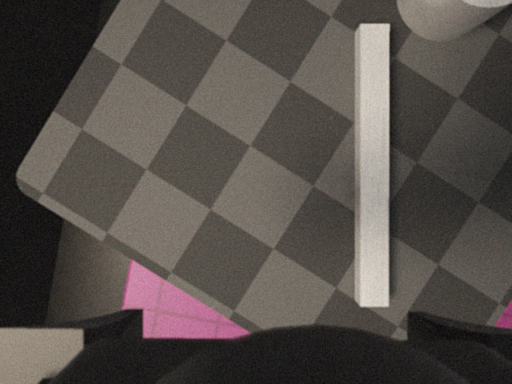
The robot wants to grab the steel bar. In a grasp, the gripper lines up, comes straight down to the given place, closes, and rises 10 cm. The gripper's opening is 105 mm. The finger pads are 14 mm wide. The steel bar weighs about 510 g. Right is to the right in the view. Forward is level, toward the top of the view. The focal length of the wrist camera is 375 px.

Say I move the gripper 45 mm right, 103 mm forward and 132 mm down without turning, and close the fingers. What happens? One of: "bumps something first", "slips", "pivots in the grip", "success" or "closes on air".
pivots in the grip

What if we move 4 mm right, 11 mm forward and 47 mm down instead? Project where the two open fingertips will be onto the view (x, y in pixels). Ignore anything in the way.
(177, 268) and (377, 270)

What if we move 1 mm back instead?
(143, 327) and (406, 329)

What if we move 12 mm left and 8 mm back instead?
(113, 345) and (376, 347)
